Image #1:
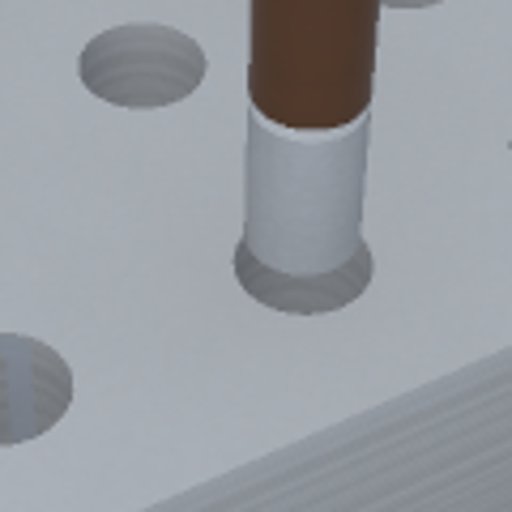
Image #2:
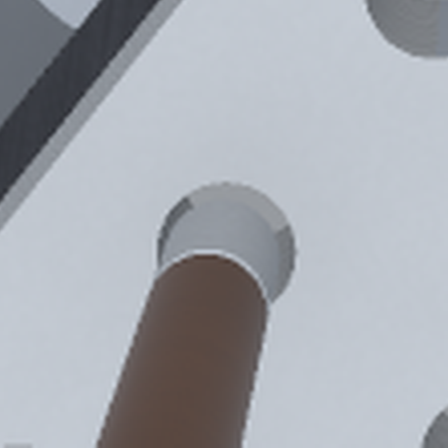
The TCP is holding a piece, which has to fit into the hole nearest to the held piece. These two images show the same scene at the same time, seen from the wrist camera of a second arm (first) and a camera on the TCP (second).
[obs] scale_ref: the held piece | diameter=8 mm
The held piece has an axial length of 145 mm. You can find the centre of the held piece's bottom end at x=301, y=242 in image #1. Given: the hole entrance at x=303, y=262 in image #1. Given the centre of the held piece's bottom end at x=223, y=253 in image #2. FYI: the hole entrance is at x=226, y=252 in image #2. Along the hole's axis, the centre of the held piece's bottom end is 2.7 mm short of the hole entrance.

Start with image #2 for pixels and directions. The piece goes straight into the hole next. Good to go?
Yes. It's lined up and straight, so guide it straight in.
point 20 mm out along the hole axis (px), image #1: x=317, y=47
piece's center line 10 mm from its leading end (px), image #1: x=307, y=138
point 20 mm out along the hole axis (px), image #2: x=201, y=340
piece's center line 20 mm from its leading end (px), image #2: x=199, y=341
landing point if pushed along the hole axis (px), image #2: x=226, y=242
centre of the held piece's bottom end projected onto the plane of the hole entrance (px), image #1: x=299, y=268
